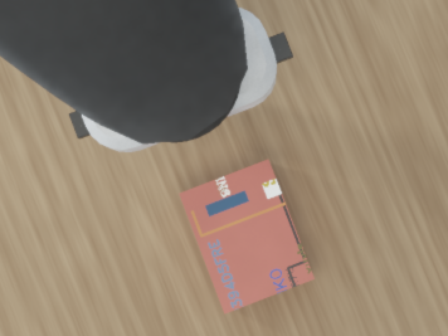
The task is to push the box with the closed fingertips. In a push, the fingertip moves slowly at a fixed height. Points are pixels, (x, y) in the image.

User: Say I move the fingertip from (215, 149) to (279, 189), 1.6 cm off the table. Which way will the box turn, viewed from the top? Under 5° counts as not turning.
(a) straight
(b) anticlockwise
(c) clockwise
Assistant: c
